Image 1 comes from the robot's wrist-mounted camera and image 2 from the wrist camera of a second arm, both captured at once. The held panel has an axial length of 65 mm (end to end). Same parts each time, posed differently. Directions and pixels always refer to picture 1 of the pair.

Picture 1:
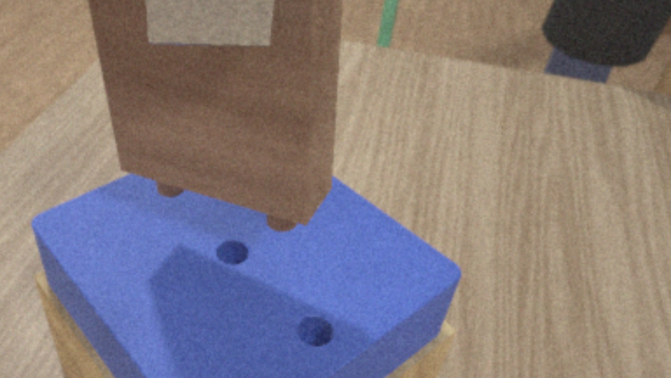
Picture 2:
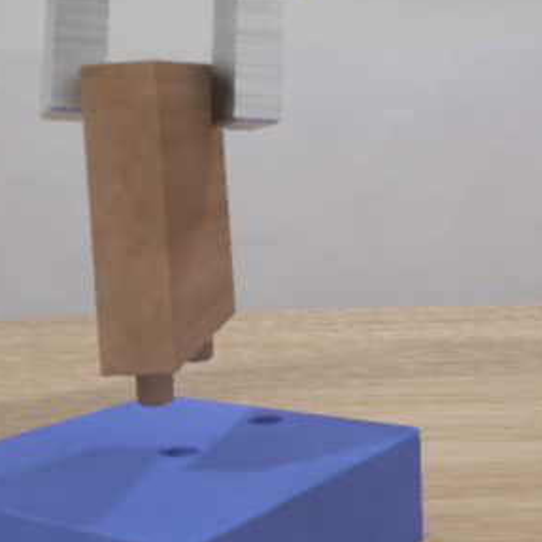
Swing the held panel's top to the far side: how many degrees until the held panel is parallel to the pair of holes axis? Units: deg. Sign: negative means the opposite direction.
-4

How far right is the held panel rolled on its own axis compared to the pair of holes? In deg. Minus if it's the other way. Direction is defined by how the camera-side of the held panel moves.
23

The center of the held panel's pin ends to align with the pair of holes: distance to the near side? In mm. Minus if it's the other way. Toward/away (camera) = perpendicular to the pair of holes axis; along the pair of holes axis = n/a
12

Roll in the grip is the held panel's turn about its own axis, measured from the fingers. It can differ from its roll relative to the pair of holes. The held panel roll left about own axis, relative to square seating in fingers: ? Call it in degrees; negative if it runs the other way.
29

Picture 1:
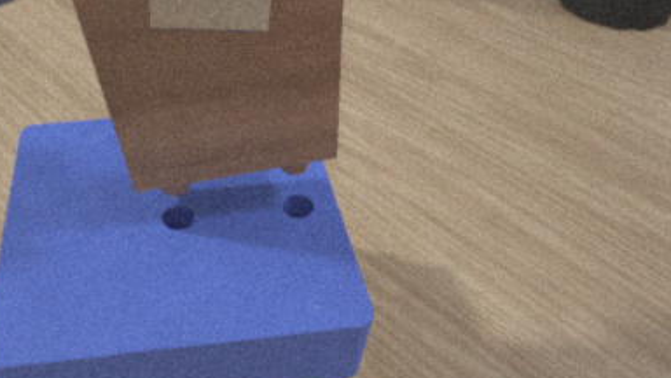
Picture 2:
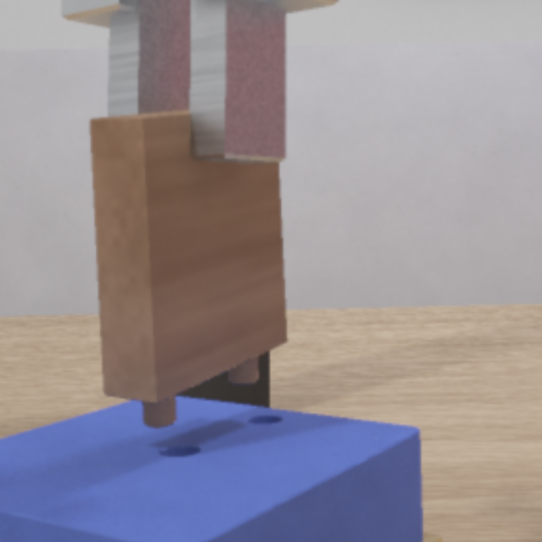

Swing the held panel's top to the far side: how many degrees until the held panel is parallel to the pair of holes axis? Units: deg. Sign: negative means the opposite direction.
3

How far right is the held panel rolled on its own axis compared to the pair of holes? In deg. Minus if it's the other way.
1

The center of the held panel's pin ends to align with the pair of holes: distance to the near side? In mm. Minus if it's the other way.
6

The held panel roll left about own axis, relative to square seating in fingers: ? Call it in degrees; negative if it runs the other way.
-7
